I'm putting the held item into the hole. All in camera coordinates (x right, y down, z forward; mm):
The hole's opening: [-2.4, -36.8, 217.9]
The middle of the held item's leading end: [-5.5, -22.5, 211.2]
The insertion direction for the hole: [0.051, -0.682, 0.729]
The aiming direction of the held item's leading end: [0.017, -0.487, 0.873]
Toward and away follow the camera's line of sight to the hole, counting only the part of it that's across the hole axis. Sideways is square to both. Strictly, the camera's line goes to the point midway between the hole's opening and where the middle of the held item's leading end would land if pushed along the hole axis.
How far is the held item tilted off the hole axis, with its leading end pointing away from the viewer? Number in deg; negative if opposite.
14.1

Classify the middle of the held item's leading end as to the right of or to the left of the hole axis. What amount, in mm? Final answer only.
1.7 mm left

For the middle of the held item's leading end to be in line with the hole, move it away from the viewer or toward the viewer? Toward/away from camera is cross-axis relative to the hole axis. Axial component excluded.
toward
